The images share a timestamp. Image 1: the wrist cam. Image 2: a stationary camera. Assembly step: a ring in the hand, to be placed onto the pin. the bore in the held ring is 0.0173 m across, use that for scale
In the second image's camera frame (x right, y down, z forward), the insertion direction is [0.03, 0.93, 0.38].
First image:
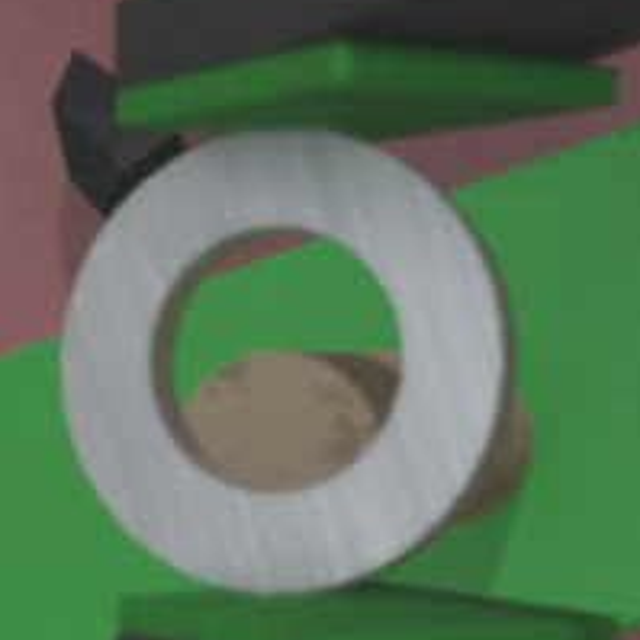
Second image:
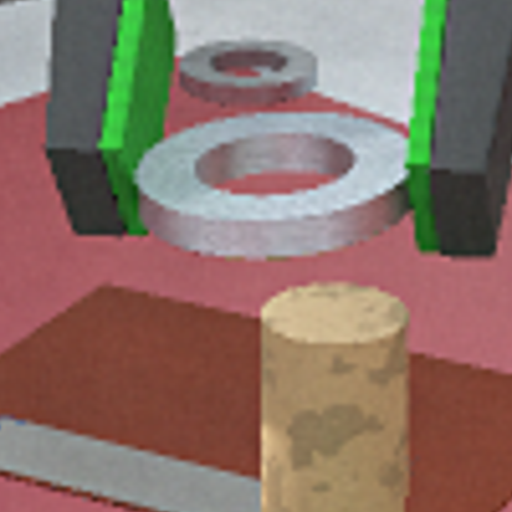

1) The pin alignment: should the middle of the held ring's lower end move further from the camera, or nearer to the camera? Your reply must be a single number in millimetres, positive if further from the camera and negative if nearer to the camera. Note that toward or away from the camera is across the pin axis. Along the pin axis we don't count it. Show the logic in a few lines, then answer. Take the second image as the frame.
The second image: leading end at [277, 202], pin at [334, 313]
The first image: leading end at [296, 363], pin at [276, 461]
Let g be the gap along the axis, d the offset away from the second image's camera, and s the offset to the right in the second image
s ≈ -6.1 mm
In the second image it looks 11.8 mm out along the axis: 0.91 g + 0.41 d = 11.8
In the first image it looks -2.2 mm out along the axis: 0.32 g - 0.95 d - 0.01 s = -2.2
Solving: g = 10.3 mm, d = 5.9 mm
=> -5.9
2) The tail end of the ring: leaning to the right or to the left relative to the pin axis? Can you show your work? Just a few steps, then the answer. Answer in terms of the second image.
Leading end at [277, 202]
10 mm back along its center line: [270, 115]
If it were straight, that would be at [276, 114]
The difference has a component of 6.1 px to the left
At about 9.47 px/mm, that's 6.1 / 9.47 = 0.6 mm
Its tail end leans asin(0.6 / 10) = 3° that way, so its leading end points to the right
=> Left
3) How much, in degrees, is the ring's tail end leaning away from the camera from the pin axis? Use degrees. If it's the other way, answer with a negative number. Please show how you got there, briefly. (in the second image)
If it were straight, the ring would be seen about 68° from end-on
It's seen about 67° from end-on
Its tail end leans 68 - 67 = 1° nearer to the camera, so its leading end points further from the camera
=> -1
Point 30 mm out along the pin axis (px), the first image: [113, 482]
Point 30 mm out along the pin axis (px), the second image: [335, 47]
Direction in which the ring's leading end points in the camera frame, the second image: [0.10, 0.92, 0.39]
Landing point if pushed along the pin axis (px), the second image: [277, 290]
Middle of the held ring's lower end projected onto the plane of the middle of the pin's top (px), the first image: [342, 363]
